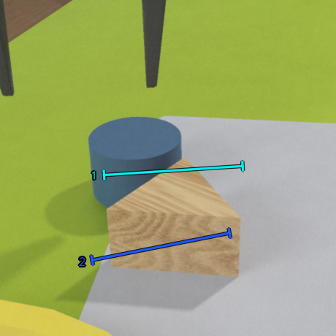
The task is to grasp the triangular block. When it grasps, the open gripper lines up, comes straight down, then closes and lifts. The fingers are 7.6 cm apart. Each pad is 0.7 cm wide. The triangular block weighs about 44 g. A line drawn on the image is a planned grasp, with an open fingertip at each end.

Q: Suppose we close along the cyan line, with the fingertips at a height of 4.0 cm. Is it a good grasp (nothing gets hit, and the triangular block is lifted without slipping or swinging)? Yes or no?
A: No
